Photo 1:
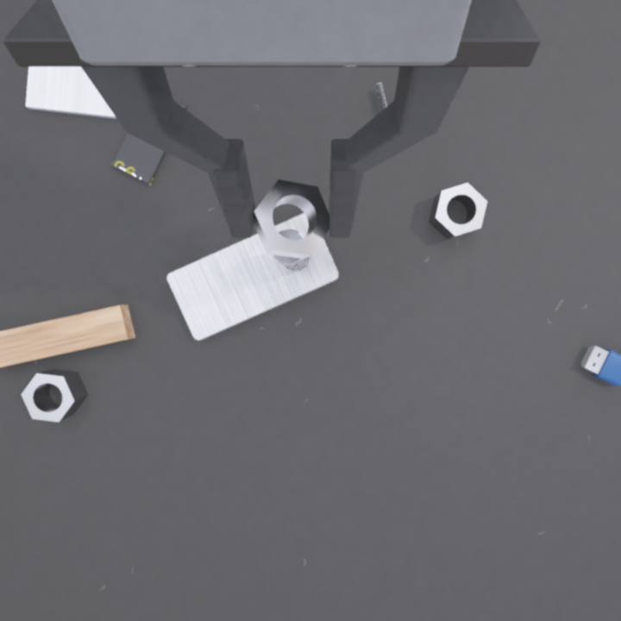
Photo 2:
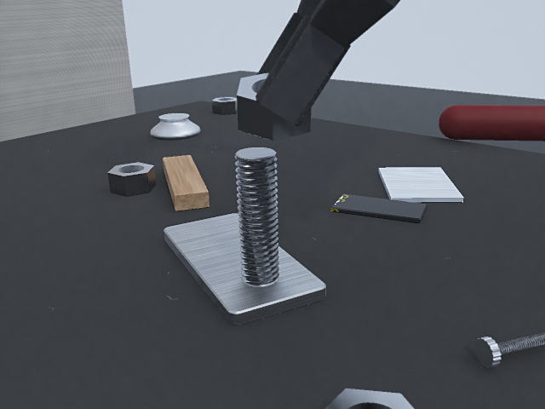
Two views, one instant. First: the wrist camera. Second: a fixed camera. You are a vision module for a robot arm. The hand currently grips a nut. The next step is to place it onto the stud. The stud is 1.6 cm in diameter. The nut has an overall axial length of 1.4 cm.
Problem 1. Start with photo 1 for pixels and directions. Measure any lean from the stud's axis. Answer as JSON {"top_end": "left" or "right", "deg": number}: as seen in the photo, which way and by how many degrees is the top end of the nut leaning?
{"top_end": "right", "deg": 14}

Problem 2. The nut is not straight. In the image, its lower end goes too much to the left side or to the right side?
left

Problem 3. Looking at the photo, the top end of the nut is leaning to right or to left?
right

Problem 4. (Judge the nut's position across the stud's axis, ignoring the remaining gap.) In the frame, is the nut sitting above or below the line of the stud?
Above

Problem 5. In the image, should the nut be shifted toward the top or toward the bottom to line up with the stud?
Toward the bottom
